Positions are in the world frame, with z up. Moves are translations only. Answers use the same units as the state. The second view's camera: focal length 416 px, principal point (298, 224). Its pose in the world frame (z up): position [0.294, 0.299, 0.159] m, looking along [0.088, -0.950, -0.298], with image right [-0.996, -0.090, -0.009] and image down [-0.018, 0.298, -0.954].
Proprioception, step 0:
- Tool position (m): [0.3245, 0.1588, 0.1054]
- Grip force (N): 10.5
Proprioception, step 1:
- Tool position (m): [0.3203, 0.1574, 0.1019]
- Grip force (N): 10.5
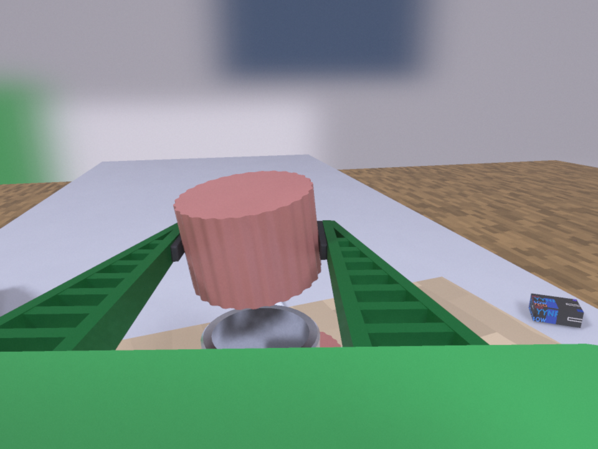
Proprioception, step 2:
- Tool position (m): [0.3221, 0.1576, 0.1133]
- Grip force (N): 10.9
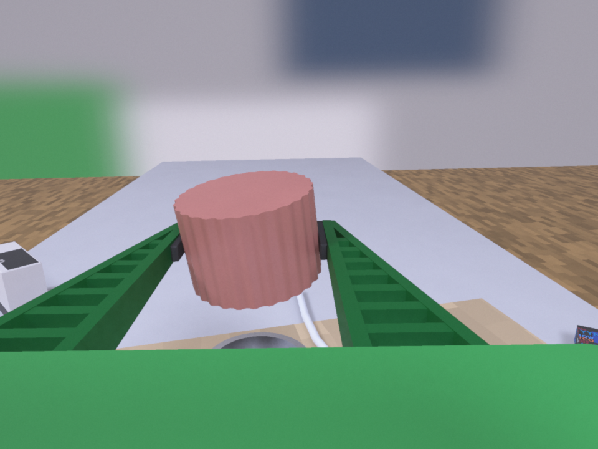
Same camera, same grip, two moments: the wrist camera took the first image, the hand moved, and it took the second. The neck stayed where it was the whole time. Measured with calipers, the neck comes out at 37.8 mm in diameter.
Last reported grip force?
10.9 N
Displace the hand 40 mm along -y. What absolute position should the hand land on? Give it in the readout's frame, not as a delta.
[0.3221, 0.1176, 0.1133]
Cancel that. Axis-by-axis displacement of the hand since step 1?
[0.0018, 0.0002, 0.0114]
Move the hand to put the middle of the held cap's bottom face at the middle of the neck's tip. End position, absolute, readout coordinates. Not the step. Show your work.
Now at [0.3221, 0.1576, 0.1133]
Move by [-0.0010, 0.0129, -0.0264]
x: 0.3221 - 0.0010 = 0.3211
y: 0.1576 + 0.0129 = 0.1705
z: 0.1133 - 0.0264 = 0.0869
Final answer: [0.3211, 0.1705, 0.0869]
